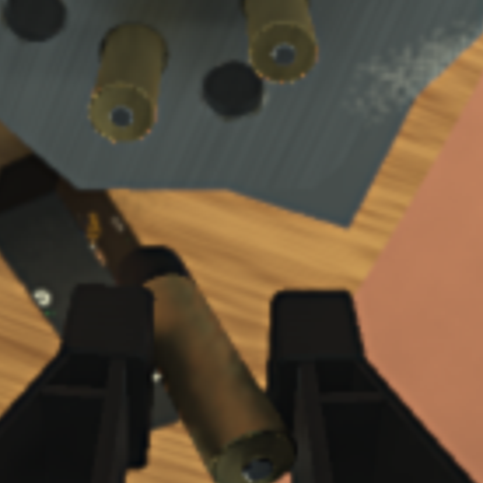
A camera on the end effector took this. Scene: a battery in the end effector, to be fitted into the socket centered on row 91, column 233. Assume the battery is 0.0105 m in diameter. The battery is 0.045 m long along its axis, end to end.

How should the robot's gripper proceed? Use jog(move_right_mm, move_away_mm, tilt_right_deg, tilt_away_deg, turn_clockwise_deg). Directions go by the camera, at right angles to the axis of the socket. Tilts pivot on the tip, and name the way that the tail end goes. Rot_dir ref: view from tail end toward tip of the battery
jog(12.5, -11.3, -19, 1, 0)

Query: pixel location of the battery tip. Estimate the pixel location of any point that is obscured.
(148, 272)

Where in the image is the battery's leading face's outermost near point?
(149, 244)

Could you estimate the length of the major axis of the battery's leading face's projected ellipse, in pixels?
69 px

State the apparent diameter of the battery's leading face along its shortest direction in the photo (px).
54 px

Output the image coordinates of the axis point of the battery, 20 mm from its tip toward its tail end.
(190, 349)

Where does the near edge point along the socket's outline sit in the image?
(234, 63)

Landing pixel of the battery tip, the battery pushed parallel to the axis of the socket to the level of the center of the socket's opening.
(162, 144)

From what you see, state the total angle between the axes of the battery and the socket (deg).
19 degrees
